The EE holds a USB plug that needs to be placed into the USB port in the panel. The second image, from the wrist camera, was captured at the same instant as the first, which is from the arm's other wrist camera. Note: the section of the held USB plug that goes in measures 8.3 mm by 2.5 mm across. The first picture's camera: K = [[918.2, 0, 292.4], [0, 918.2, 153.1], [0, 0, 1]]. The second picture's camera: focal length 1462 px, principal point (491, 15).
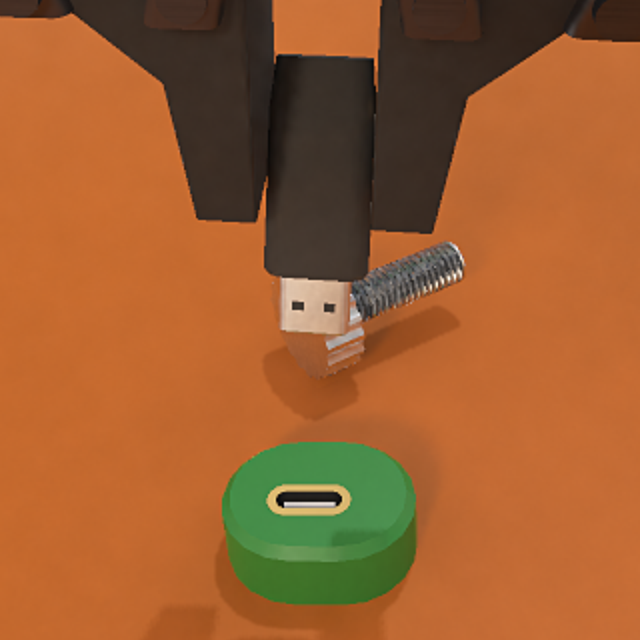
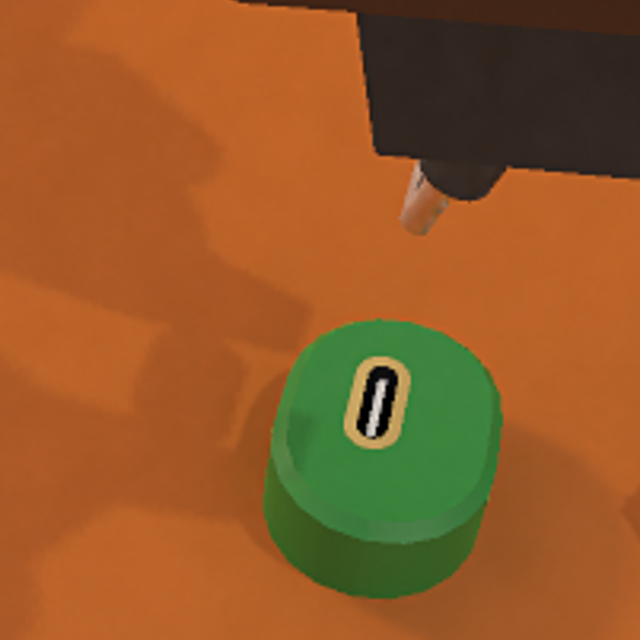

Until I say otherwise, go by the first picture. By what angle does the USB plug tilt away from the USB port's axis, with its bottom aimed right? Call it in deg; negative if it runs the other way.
-7
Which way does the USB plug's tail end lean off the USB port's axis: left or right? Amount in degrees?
Right, 7°
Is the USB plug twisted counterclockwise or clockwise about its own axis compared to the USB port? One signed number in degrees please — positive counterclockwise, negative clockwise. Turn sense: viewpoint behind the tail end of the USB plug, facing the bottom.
-1
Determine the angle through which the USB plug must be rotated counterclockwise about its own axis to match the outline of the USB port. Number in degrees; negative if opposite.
+1
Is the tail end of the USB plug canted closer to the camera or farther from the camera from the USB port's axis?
Farther
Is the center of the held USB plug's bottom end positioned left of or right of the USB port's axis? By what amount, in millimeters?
Right, 2.5 mm
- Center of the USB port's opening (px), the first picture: (308, 499)
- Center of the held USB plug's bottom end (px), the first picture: (313, 330)
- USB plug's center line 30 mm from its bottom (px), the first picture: (324, 74)
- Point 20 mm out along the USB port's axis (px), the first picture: (296, 377)
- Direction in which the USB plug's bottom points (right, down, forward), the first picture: [-0.04, 0.99, 0.15]
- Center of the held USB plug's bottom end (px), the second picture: (420, 198)
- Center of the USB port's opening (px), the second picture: (377, 401)
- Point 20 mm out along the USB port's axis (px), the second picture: (412, 239)
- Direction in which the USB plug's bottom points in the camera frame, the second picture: [-0.46, 0.66, 0.59]
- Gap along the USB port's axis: 26.8 mm
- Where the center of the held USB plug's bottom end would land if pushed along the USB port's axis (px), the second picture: (372, 423)
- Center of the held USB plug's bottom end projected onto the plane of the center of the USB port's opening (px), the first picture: (328, 499)
